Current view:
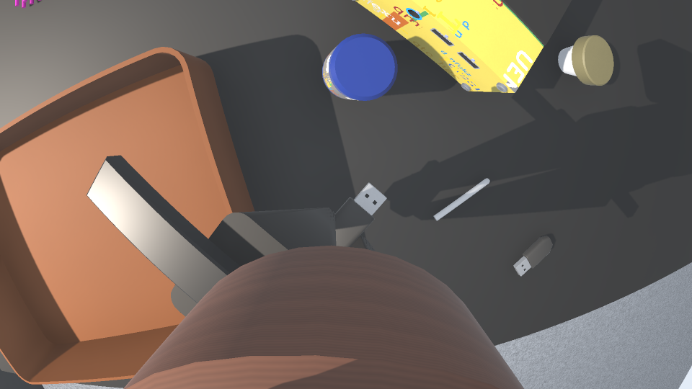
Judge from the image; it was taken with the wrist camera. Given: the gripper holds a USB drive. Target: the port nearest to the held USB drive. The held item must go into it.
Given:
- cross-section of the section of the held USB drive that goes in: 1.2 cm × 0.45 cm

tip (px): (377, 190)
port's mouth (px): (468, 60)
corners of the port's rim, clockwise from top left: (457, 53), (462, 52), (479, 67), (474, 68)
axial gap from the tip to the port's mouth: 83.9 mm
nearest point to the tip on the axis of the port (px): (377, 190)
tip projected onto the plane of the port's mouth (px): (468, 60)
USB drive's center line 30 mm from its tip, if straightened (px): (344, 236)
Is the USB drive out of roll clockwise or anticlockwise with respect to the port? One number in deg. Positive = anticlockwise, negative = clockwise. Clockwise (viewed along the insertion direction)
+12
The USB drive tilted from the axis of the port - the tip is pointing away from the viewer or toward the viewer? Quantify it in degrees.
away, 2°
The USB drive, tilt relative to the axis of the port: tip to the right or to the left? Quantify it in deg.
right, 6°
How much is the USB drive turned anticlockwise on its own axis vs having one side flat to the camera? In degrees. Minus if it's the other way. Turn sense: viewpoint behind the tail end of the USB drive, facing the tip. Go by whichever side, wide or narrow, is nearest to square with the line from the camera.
-9
